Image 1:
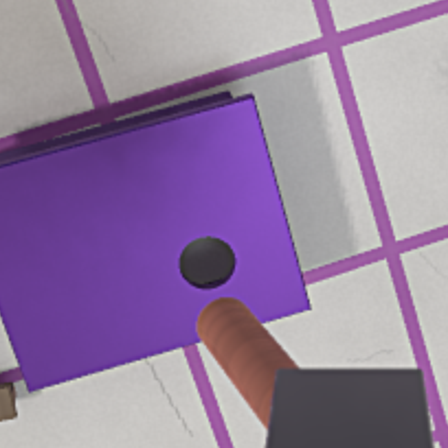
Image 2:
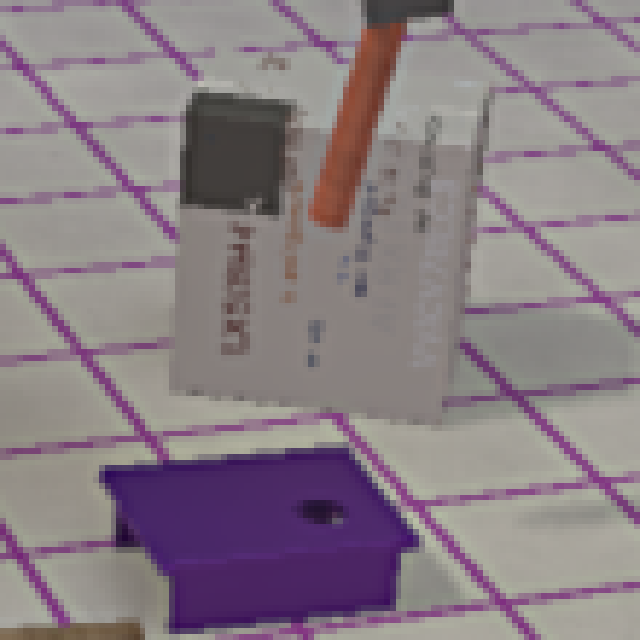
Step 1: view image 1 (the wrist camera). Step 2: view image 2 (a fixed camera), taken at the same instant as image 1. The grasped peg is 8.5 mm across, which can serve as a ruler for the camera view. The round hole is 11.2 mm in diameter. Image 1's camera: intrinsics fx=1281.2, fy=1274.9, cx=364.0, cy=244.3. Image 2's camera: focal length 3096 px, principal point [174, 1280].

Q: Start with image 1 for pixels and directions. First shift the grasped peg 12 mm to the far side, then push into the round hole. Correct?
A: Not yet. Tilt the grasped peg's tail end 11° left and 3° to the near side, pivoting on its tip. Then make that move, and slide it straight in.
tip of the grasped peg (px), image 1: [223, 323]
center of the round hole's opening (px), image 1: [207, 263]
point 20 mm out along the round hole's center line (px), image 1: [216, 300]
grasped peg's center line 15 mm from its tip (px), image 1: [255, 362]
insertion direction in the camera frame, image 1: [-0.20, -0.33, 0.92]
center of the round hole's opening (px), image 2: [320, 511]
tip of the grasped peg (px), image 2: [327, 220]
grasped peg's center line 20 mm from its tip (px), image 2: [355, 126]
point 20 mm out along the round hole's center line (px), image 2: [328, 424]
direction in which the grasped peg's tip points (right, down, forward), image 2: [-0.25, 0.74, 0.63]
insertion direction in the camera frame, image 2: [-0.05, 0.76, 0.65]
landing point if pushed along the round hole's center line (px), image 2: [304, 485]
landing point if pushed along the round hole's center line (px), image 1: [194, 205]

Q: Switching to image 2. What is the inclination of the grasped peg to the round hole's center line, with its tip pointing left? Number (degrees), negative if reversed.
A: 12

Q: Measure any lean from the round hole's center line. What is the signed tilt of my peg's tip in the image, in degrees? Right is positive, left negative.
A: -12°

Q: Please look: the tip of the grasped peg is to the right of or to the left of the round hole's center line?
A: left

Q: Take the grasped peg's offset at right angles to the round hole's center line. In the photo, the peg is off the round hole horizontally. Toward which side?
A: The left side
